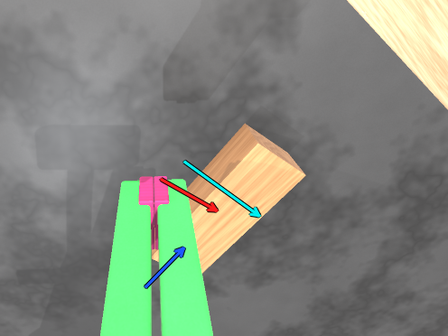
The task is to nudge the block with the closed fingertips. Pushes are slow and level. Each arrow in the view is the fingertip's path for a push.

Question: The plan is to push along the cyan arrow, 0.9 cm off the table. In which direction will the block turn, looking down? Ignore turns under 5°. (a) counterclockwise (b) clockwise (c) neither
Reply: b

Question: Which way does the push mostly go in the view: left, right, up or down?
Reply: right

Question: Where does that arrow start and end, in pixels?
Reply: From (184, 161) to (258, 215)
